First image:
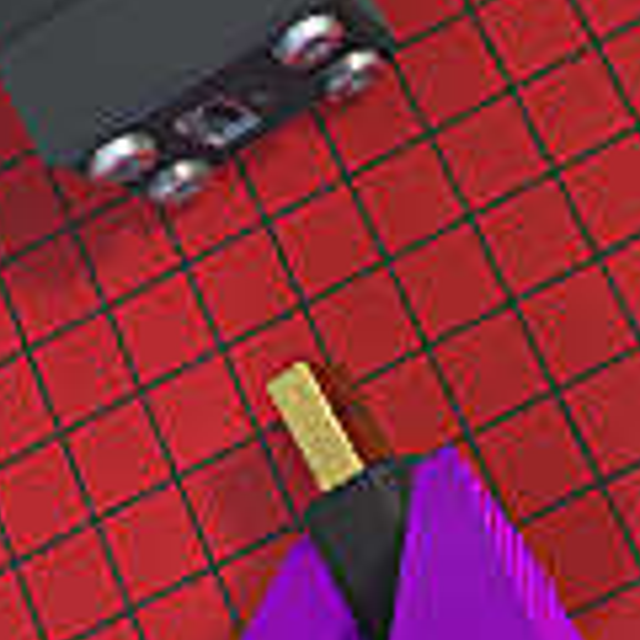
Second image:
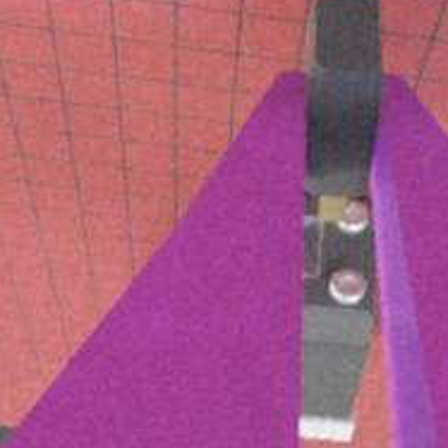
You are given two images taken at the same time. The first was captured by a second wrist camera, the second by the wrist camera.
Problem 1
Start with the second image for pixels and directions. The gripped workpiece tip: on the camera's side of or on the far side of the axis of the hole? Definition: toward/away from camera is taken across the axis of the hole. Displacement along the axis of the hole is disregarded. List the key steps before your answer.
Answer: The second image: leading end at (331, 191), hole at (306, 245)
The first image: leading end at (305, 372), hole at (219, 122)
Let g be the gap along the axis, d the offset away from the second image's camera, and s the offset to the right in the second image
s ≈ 3.4 mm
In the second image it looks 9.5 mm out along the axis: 0.47 g + 0.88 d - 0.02 s = 9.5
In the first image it looks 25.4 mm out along the axis: 0.94 g + 0.33 d + 0.07 s = 25.4
Solving: g = 28.2 mm, d = -4.2 mm
Final answer: camera's side
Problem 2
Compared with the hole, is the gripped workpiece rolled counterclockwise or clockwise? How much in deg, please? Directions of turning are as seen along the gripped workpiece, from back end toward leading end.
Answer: 3° counterclockwise
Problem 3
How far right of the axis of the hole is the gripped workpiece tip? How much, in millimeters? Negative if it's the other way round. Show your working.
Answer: Leading end at (331, 191), hole at (306, 245)
Gap along the axis ≈ 28.2 mm
Pushed straight in, it lands at (321, 266)
Its miss has a component of 17.5 px right
Scale that way ≈ 5.13 px/mm
Offset = 17.5 / 5.13 = 3.4 mm
Final answer: 3.4
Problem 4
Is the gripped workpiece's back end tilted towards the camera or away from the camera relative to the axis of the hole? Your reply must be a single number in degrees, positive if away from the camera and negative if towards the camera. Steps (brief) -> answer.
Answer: If it were straight, the gripped workpiece would be seen about 31° from end-on
It's seen about 30° from end-on
Its back end leans 31 - 30 = 1° towards the camera, so its leading end points away from the camera
Final answer: -1
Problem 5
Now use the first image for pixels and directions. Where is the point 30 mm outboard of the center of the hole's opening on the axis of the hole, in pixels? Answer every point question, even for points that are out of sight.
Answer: (354, 372)
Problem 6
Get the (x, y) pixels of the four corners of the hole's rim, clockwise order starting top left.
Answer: (176, 124), (218, 97), (260, 121), (221, 145)
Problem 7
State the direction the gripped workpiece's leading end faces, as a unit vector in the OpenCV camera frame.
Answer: [-0.50, -0.81, 0.29]
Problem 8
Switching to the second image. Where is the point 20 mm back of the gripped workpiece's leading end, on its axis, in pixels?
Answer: (338, 125)
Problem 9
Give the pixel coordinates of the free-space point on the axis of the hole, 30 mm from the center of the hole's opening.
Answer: (314, 163)
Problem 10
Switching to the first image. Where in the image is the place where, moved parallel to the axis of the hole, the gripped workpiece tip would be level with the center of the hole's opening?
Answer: (178, 131)
